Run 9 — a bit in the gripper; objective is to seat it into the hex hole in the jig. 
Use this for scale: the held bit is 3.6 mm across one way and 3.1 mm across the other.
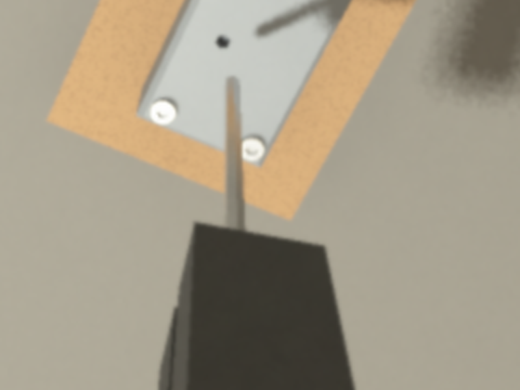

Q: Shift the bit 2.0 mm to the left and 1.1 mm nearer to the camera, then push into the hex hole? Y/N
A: No. Roll the bit 13° clockwise, as seen from its tail end. Then make that move, and push it straight in.
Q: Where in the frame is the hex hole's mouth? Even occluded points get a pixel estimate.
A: (223, 41)
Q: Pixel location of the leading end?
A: (232, 82)
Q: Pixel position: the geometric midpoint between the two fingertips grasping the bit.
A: (240, 303)
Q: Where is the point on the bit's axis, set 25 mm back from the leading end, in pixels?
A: (233, 137)
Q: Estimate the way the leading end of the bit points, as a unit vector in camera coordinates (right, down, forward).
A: [0.01, -0.31, 0.95]
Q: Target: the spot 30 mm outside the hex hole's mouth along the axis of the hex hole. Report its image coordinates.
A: (223, 94)
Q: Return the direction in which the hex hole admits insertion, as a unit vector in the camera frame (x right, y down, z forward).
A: [0.00, -0.30, 0.95]
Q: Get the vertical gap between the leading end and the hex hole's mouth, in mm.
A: 21.4
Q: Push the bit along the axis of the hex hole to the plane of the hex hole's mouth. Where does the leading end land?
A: (231, 45)
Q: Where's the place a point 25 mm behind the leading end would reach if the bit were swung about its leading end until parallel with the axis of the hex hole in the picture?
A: (233, 135)
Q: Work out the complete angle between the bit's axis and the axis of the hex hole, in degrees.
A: 1
